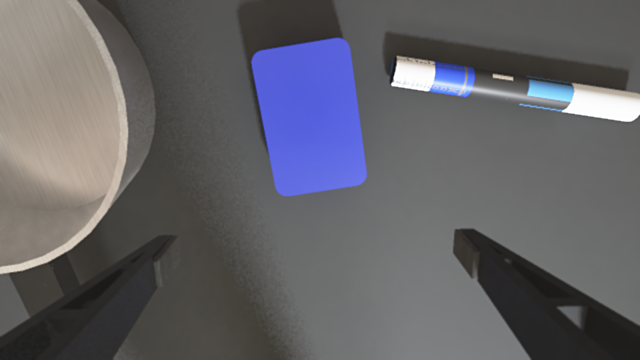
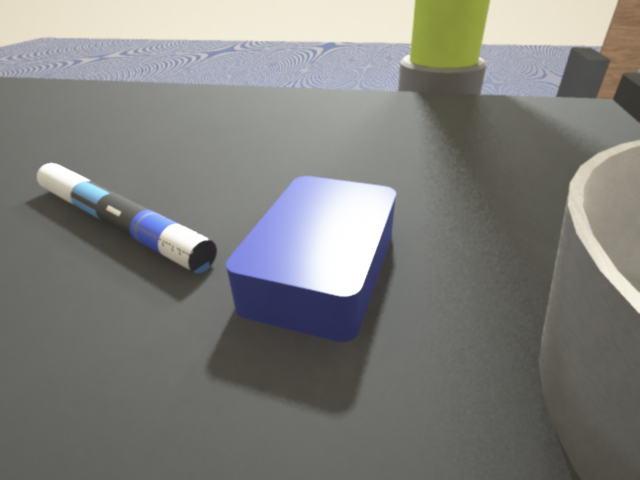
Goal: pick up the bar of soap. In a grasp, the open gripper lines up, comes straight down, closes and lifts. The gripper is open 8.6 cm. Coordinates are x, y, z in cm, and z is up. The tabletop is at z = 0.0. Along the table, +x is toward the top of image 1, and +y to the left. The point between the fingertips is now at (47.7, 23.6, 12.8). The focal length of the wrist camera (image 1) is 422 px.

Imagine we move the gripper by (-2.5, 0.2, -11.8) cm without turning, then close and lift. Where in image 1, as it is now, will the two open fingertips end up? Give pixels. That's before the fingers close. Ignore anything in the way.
(239, 203) and (383, 200)

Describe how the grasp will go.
The fingers miss it, and close on air.
